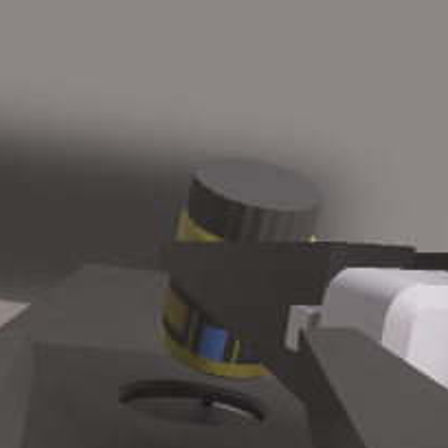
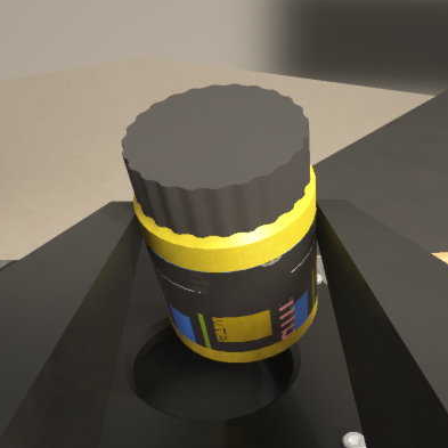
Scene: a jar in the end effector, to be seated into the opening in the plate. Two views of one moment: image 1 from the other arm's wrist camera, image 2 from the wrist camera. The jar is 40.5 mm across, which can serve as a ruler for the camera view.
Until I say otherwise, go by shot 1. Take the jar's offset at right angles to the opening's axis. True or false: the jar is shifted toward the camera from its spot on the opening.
False
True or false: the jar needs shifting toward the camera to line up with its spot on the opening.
True
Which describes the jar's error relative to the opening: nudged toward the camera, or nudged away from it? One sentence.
It's nudged away from the camera.
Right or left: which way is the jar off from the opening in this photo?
It's off to the right.
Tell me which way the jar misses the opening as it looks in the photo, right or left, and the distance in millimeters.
Right, 6.7 millimeters
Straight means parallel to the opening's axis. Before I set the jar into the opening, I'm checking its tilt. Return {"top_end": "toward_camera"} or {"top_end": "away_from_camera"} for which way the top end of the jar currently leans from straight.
{"top_end": "toward_camera"}
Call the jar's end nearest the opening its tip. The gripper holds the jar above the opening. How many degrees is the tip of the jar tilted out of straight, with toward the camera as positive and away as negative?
-17°
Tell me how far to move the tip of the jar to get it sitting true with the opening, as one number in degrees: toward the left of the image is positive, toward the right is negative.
-4°
